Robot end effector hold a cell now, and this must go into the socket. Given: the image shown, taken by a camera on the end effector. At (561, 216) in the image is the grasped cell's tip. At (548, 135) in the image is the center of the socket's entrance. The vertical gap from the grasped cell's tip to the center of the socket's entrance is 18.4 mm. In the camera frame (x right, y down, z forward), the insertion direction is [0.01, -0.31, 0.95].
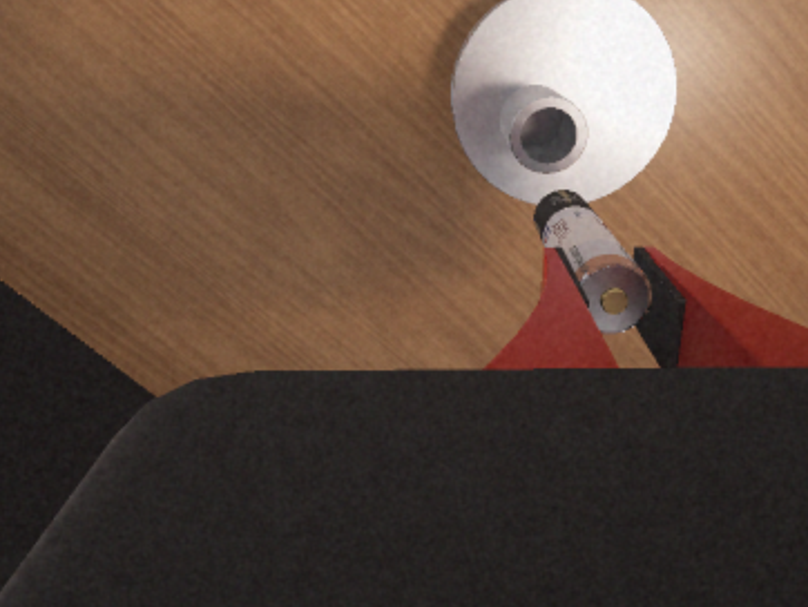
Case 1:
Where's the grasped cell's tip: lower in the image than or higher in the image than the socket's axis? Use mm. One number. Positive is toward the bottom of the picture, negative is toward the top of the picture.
17
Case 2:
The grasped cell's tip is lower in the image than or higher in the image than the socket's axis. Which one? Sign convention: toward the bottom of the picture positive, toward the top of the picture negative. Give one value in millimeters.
17
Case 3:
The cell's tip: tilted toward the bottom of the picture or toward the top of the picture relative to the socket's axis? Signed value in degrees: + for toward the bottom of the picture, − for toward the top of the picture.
0
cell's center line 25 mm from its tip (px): (582, 250)
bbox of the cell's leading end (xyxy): [533, 189, 589, 242]
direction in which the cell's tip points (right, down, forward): [0.01, -0.31, 0.95]
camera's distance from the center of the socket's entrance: 17.9 cm
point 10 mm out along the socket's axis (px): (555, 142)
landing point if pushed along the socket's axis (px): (549, 196)
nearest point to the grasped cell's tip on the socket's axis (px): (561, 149)
